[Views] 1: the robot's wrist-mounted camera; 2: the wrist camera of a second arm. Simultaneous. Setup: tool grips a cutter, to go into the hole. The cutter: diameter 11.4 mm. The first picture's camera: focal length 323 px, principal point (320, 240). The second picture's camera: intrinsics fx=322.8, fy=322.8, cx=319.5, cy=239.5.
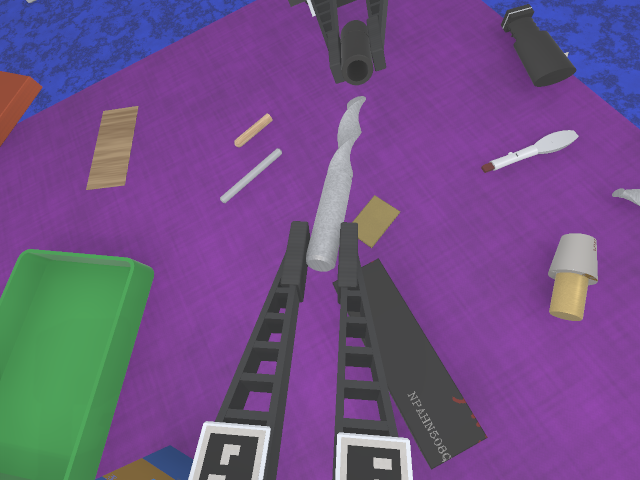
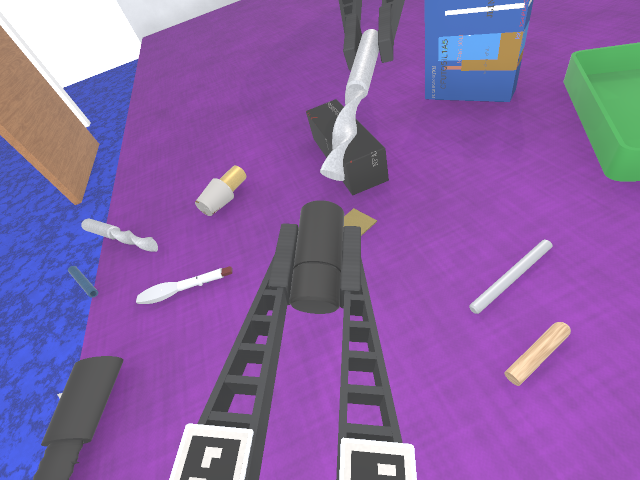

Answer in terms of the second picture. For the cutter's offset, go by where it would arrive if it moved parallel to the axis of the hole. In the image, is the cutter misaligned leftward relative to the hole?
No
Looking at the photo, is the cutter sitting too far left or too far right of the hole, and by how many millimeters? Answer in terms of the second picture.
Too far right, 3 mm
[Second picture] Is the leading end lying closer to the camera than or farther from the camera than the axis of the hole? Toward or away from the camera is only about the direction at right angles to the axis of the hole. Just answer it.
farther
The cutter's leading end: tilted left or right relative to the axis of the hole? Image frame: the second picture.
left
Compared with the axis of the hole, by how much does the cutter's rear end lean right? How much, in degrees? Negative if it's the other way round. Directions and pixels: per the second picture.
9.7
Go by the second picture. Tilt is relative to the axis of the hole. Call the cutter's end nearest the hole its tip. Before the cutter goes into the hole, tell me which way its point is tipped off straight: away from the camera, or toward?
Away
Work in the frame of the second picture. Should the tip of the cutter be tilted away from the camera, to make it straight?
No
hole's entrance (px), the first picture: (357, 71)
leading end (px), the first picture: (356, 102)
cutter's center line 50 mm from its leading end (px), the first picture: (340, 172)
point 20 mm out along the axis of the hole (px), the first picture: (359, 93)
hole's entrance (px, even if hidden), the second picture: (322, 212)
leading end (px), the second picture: (332, 175)
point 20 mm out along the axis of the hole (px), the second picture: (325, 173)
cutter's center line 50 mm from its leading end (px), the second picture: (355, 96)
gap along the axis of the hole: 22 mm
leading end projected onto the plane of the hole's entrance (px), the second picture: (329, 217)
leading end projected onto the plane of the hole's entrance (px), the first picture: (354, 77)
